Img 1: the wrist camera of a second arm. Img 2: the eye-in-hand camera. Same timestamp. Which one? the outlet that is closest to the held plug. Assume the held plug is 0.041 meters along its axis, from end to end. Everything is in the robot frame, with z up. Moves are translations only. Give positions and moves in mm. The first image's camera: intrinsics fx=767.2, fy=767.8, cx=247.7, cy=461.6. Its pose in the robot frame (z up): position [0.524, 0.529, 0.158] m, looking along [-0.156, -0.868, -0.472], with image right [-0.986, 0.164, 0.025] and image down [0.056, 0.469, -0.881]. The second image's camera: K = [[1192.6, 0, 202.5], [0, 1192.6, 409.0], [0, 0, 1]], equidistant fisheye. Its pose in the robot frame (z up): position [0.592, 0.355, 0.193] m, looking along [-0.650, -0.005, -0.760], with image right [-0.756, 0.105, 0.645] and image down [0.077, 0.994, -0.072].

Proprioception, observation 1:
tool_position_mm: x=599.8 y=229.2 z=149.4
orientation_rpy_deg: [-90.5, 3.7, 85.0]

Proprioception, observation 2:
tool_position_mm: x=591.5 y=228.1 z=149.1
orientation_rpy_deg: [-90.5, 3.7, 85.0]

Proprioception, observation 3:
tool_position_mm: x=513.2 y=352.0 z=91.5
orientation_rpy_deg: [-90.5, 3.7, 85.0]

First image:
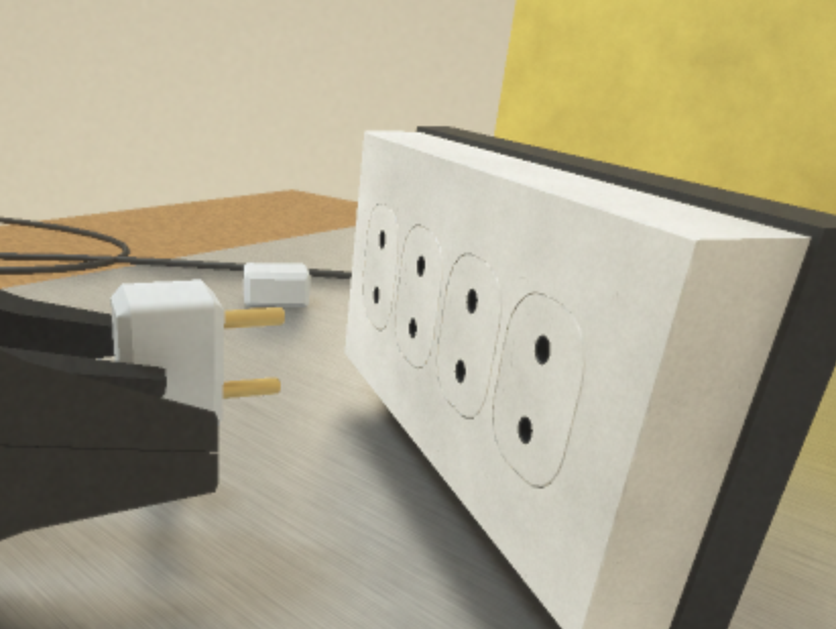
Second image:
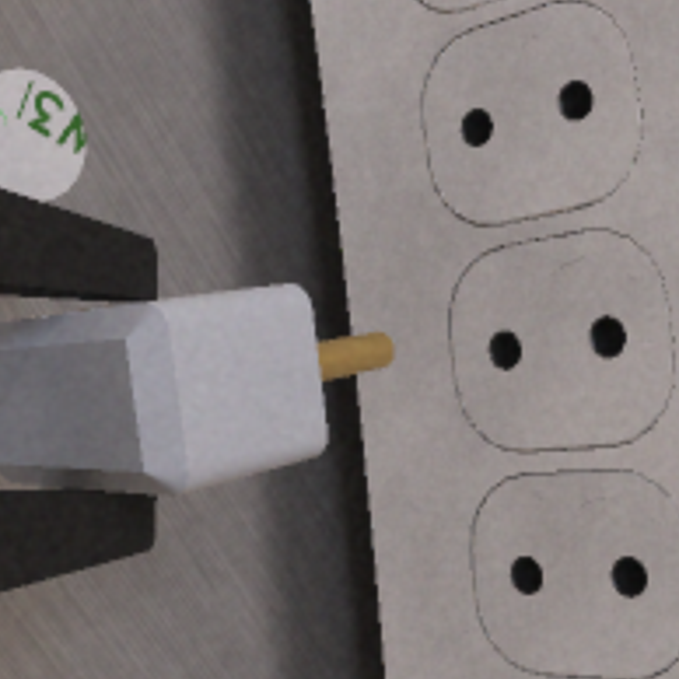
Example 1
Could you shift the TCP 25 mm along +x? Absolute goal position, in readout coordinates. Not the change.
x=538.2 y=352.0 z=91.5

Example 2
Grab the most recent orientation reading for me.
[-90.5, 3.7, 85.0]
